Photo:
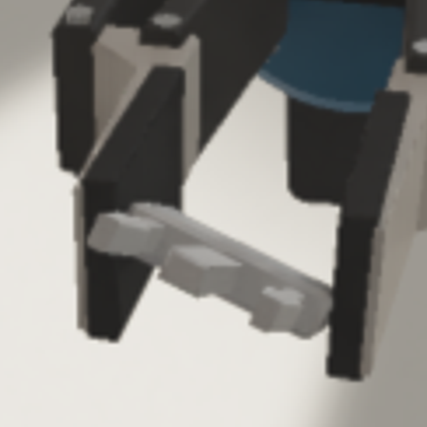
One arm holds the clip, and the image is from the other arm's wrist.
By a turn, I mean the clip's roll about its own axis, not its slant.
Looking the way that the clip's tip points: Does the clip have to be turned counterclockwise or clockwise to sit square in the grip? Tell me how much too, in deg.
clockwise, 18°

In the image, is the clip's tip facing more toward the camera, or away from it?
toward

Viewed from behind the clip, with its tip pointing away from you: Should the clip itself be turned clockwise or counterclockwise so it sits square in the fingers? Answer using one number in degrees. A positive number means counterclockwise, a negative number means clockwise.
-18

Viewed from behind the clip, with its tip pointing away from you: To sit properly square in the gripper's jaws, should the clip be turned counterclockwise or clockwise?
clockwise

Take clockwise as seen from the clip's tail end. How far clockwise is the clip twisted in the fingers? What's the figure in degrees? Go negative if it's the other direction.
-18
